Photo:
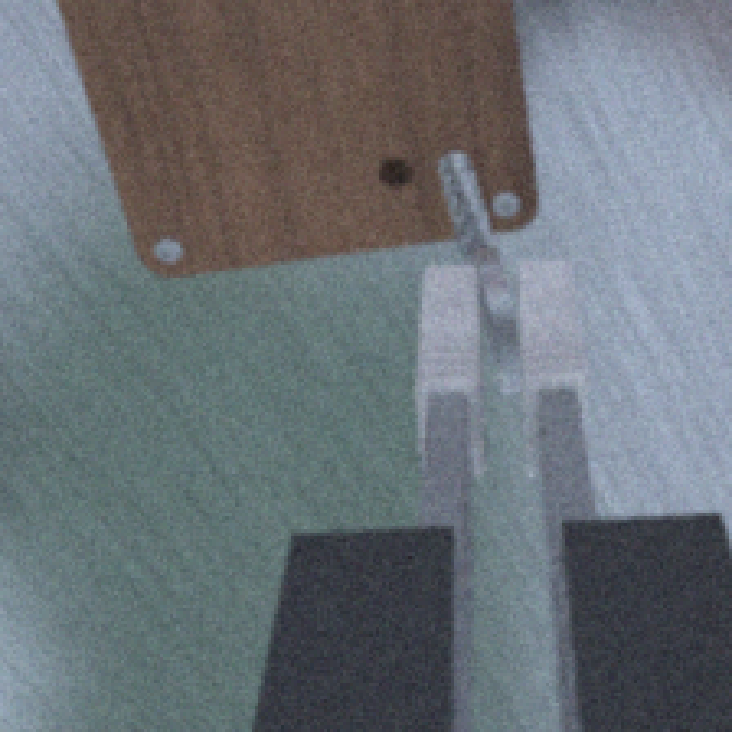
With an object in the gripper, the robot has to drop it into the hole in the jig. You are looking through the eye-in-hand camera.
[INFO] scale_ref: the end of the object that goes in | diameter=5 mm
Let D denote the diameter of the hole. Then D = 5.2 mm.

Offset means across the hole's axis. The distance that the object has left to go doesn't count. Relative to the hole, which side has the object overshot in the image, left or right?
Right
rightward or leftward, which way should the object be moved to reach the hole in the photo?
leftward
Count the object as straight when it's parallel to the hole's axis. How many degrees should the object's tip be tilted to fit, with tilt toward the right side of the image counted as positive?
13°
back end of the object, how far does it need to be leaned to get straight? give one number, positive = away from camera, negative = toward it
-15°
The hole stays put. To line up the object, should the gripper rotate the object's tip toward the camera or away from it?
Rotate the tip 15° away from the camera.
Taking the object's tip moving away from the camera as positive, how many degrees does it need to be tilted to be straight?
15°
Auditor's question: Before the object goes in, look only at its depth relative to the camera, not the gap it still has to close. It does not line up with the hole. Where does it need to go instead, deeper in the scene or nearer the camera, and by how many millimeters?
Deeper in the scene, 4.7 mm
